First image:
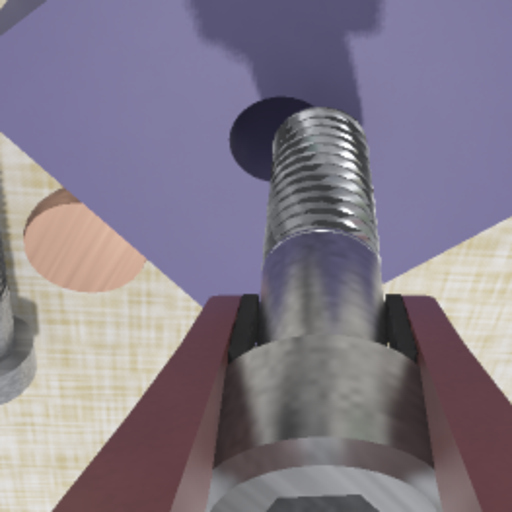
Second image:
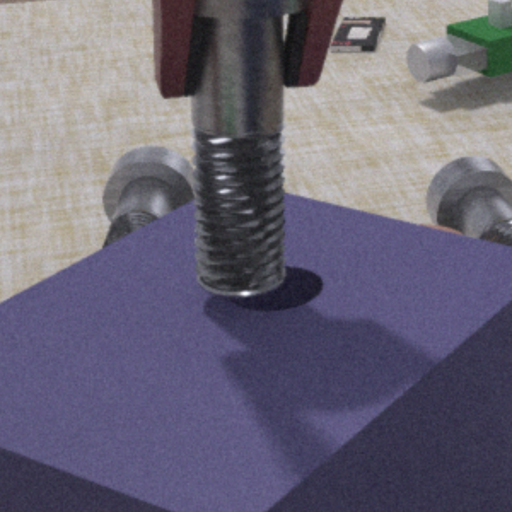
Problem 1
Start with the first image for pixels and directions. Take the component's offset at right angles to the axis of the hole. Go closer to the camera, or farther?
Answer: Farther.
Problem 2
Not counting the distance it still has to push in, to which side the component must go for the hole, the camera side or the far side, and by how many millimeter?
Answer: To the far side, 0.9 mm.
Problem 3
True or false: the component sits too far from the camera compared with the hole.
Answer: False
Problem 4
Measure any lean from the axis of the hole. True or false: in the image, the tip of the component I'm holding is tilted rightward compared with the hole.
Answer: True
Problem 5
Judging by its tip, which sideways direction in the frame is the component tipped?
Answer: Right
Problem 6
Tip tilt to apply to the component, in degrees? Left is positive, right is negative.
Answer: +4.2°
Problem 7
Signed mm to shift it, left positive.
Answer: 6.6 mm
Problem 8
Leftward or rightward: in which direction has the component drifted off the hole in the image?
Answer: Rightward
